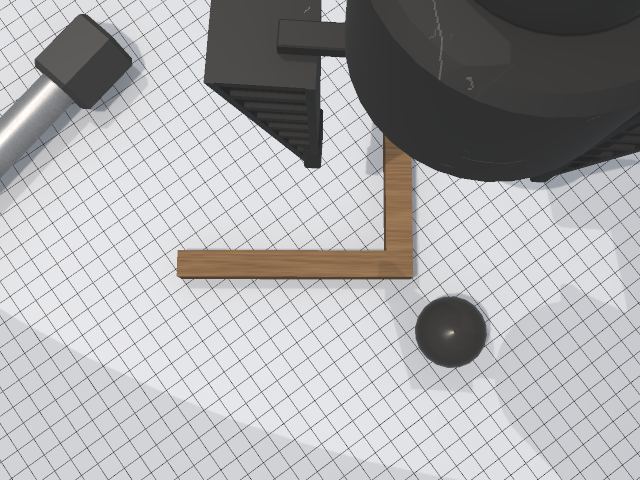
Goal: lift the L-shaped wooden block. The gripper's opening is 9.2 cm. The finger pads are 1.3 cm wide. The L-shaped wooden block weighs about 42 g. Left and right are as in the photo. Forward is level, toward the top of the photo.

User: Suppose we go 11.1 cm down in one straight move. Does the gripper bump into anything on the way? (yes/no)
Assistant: no
